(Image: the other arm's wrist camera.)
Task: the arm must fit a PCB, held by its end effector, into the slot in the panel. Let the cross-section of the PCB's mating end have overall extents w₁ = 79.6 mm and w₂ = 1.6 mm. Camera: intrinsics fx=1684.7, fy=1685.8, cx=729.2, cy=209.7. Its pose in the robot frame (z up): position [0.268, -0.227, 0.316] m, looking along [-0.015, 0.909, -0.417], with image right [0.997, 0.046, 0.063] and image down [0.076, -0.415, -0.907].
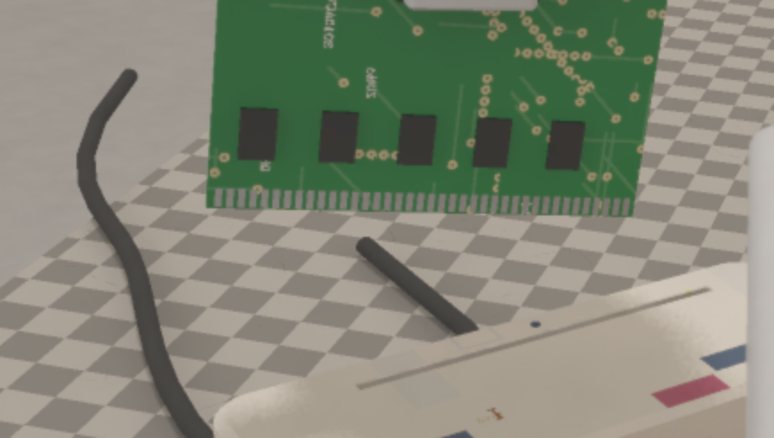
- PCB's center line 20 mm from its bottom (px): (439, 111)
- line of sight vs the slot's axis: 61°
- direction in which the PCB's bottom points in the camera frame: [-0.17, 0.91, 0.38]
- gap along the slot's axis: 28.0 mm
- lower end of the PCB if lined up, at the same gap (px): (548, 204)
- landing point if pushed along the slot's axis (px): (429, 342)

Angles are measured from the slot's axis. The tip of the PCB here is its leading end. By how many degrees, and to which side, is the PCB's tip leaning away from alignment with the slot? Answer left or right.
6 degrees, left

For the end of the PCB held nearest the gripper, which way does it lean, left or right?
right

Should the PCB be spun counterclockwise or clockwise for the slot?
Counterclockwise

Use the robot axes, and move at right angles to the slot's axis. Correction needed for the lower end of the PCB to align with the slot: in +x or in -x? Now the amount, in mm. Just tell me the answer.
+x, 21.6 mm

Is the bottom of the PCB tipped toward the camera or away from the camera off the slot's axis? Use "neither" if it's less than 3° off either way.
neither

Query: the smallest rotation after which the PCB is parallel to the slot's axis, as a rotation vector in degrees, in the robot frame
[2, -6, 0]

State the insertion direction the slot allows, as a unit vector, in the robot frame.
[0.00, 0.00, -1.00]

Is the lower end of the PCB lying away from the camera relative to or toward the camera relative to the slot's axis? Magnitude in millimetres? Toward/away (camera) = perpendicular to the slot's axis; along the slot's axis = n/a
toward, 3.2 mm

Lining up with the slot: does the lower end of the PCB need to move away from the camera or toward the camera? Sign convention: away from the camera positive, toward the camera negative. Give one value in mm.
3.2

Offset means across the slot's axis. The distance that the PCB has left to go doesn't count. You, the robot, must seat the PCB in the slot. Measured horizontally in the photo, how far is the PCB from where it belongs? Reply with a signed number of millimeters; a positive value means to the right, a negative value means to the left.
-22.5 mm

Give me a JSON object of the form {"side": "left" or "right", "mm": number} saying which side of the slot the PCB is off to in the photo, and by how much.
{"side": "left", "mm": 22.5}
